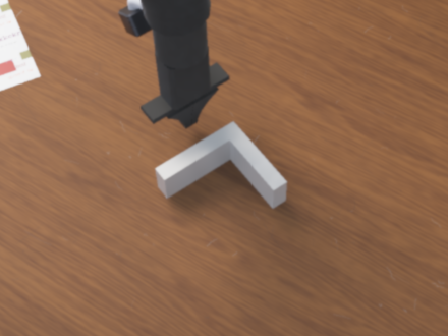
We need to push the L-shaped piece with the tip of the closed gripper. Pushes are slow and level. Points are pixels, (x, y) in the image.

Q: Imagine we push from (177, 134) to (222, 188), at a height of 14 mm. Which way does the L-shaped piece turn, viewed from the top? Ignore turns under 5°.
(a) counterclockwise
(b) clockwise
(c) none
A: a
